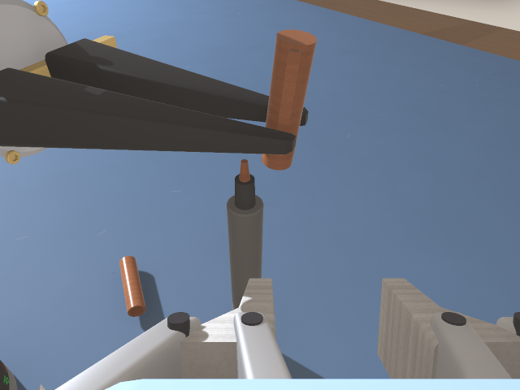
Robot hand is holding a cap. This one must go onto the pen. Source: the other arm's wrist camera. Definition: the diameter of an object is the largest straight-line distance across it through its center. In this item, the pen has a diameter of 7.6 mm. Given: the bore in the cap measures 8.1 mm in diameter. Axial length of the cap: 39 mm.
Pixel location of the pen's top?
(244, 161)
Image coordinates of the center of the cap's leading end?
(276, 160)
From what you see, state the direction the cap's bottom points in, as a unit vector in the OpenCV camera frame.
[-0.09, 0.71, 0.69]
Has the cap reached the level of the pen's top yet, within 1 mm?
yes
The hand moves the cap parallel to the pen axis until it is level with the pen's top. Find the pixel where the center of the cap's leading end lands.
(276, 162)
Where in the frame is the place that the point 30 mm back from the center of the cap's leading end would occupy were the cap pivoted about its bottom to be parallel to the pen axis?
(281, 68)
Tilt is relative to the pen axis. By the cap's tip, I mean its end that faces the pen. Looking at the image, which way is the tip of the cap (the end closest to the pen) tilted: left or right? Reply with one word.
left
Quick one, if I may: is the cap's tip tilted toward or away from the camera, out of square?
Away
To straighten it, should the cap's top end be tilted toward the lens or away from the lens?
Away from the lens, 5 degrees.
